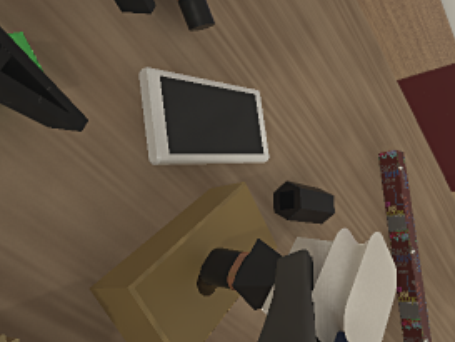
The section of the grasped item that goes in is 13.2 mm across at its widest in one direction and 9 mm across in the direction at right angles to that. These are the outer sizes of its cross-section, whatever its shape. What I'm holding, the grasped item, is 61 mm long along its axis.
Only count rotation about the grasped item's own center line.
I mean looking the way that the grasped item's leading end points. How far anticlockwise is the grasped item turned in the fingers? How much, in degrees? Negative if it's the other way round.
17
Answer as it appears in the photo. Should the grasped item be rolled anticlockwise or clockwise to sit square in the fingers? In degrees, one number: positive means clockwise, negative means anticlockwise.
17
